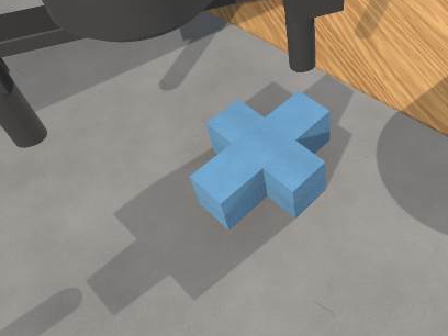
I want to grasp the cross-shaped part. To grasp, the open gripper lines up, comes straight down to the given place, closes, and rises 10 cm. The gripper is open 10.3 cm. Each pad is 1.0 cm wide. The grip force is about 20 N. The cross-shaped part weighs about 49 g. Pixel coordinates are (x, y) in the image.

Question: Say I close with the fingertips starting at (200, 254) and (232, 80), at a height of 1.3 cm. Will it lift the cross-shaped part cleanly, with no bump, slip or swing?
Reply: No
